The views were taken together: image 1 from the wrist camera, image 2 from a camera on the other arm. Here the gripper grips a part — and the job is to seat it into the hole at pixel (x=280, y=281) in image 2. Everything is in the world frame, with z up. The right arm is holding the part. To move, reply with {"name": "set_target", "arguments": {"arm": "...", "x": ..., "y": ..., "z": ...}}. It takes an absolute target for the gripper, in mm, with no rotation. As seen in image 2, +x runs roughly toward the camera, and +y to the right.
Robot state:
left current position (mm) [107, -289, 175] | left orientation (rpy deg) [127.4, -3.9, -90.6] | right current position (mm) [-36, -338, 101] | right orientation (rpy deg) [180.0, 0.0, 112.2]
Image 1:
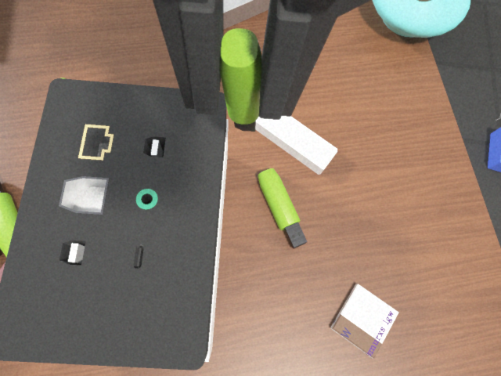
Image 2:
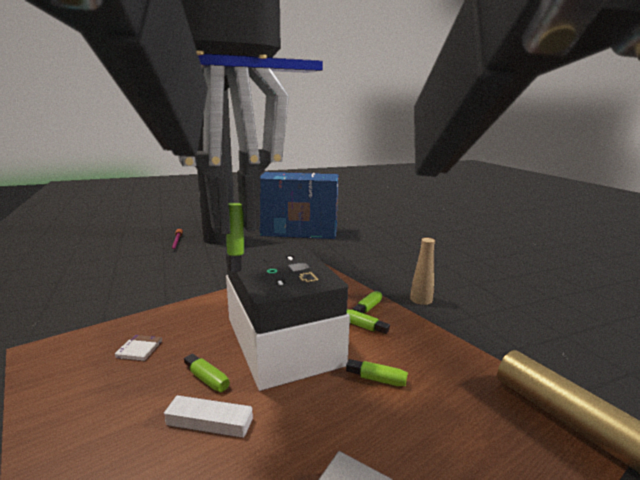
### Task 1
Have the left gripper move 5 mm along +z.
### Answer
{"name": "set_target", "arguments": {"arm": "left", "x": 107, "y": -289, "z": 180}}
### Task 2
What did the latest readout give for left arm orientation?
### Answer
[127.4, -3.9, -90.6]
